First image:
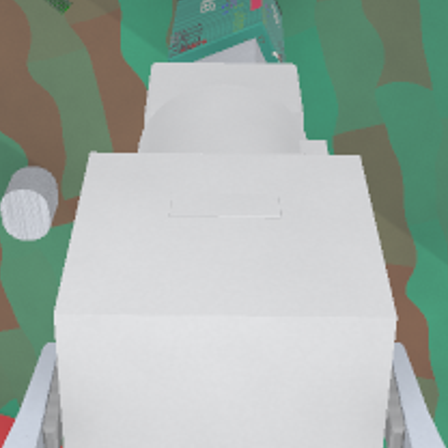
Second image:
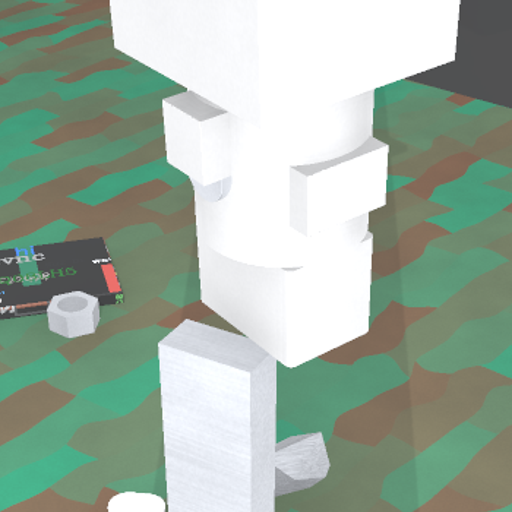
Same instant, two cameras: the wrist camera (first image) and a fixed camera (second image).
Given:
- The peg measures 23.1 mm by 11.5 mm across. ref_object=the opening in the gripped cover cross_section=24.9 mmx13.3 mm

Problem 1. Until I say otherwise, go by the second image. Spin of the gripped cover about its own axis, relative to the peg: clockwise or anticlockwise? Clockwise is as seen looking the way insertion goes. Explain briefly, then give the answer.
Across its leading end, its midline runs from [242, 333] to [322, 298]
Matched to the peg, that would run from [258, 341] to [306, 291]
So it's rolled about 24° clockwise
Answer: clockwise
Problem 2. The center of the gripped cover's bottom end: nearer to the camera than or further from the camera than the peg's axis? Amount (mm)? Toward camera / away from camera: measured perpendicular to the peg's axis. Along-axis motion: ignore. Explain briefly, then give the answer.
The second image: leading end at [282, 315], peg at [217, 344]
The first image: leading end at [223, 104], peg at [222, 168]
Let g be the gap along the axis, d the offset away from the second image's camera, and s the offset to the right in the second image
s ≈ 14.3 mm
In the second image it looks 6.2 mm out along the axis: 0.84 g + 0.54 d - 0.02 s = 6.2
In the first image it looks -0.4 mm across the axis (right is positive): -0.83 d + 0.56 s = -0.4
Solving: g = 1.2 mm, d = 10.1 mm
Answer: 10.1 mm further
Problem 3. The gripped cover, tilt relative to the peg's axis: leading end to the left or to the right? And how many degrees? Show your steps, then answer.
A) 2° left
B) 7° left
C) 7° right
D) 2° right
Leading end at [282, 315]
50 mm back along its center line: [280, 100]
If it were straight, that would be at [287, 95]
The difference has a component of 7.6 px to the left
At about 5.16 px/mm, that's 7.6 / 5.16 = 1.5 mm
Its back end leans asin(1.5 / 50) = 2° that way, so its leading end points to the right
Answer: D
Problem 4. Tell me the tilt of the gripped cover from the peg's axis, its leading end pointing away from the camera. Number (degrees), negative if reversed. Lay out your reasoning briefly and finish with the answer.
If it were straight, the gripped cover would be seen about 59° from end-on
It's seen about 56° from end-on
Its back end leans 59 - 56 = 3° nearer to the camera, so its leading end points further from the camera
Answer: 3
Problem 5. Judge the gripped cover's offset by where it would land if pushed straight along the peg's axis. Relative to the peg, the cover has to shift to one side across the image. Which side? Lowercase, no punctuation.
left
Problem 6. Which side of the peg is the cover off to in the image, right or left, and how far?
Right, 14.3 mm
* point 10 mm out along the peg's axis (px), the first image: [221, 188]
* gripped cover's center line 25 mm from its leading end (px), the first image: [223, 159]
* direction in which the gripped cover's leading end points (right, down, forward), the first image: [0.00, -0.45, 0.89]
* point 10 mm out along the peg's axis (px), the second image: [216, 304]
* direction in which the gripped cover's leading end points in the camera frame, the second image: [0.05, 0.76, 0.65]
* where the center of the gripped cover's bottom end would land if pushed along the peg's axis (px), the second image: [282, 319]
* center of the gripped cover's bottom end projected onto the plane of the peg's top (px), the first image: [223, 102]
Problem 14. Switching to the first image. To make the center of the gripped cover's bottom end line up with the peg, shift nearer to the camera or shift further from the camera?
further
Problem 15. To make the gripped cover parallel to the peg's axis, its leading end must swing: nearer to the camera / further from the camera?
further
